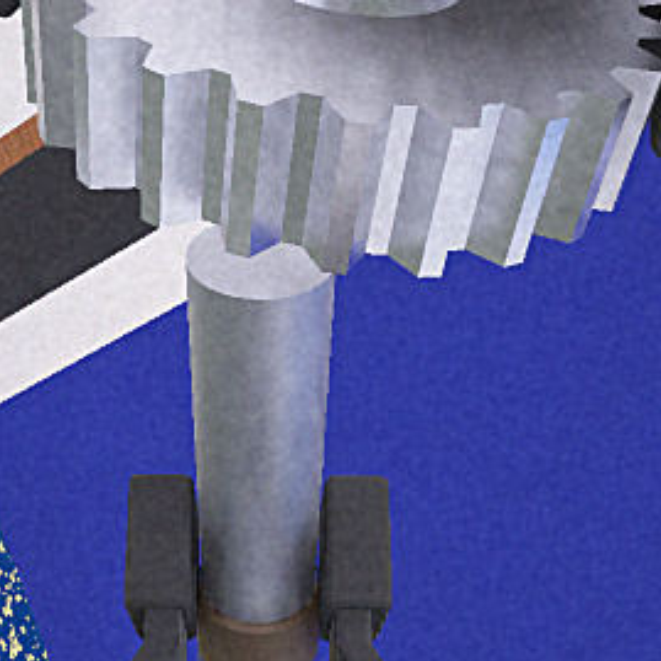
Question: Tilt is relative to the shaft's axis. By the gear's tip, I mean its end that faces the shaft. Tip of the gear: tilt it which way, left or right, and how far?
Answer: 5° to the right

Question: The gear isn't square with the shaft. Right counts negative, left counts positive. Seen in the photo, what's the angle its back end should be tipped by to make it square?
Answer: 5°

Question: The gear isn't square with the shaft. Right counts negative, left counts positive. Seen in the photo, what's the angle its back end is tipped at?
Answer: -5°

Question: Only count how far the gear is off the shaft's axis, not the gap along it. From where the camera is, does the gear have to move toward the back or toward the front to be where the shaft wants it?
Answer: back

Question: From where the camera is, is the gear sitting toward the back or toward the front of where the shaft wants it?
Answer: front

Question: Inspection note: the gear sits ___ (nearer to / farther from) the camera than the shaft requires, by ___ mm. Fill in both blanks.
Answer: Nearer to, 1 mm

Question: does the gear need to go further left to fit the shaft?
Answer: yes

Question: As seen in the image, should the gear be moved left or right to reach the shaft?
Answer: Left

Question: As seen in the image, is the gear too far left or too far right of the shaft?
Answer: Too far right
